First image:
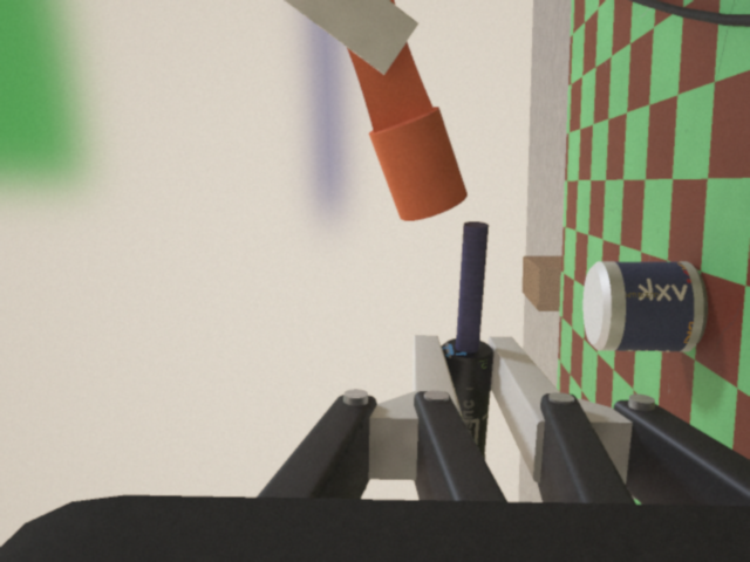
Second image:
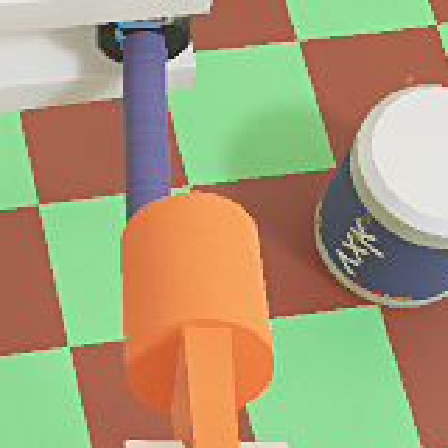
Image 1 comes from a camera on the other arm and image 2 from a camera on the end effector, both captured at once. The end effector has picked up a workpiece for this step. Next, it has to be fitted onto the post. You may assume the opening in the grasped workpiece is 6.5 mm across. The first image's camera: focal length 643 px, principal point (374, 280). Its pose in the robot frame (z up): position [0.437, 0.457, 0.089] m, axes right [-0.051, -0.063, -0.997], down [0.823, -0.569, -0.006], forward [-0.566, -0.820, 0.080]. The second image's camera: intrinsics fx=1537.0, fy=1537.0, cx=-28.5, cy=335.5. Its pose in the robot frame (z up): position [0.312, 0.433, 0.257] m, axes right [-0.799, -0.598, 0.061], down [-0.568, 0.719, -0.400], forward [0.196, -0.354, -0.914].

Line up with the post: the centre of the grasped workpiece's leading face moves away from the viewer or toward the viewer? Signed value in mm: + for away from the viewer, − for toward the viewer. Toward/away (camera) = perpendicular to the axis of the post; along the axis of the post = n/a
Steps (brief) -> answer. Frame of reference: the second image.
The second image: leading end at (188, 241), post at (149, 251)
The first image: leading end at (433, 206), post at (476, 224)
Let g be the gap along the axis, d the offset away from the second image's camera, and s the offset to the right in the second image
s ≈ 5.0 mm
In the second image it looks -1.0 mm out along the axis: 0.91 g + 0.42 d - 0.01 s = -1.0
In the first image it looks -10.3 mm across the axis (right is positive): 0.96 d - 0.27 s = -10.3
Solving: g = 3.3 mm, d = -9.3 mm
Final answer: 9.3
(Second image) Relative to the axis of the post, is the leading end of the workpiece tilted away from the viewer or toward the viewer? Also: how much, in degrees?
away, 21°
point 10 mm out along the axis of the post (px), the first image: (479, 182)
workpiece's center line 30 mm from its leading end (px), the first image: (390, 83)
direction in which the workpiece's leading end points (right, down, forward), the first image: [0.35, 0.88, 0.32]
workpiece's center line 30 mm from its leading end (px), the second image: (205, 426)
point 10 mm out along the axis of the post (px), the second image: (150, 321)
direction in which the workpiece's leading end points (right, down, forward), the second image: [0.03, -0.73, 0.68]
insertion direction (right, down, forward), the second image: [0.02, -0.93, 0.37]
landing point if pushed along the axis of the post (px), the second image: (187, 219)
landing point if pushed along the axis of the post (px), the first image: (433, 219)
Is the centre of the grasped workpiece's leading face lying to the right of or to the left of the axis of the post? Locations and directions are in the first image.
left
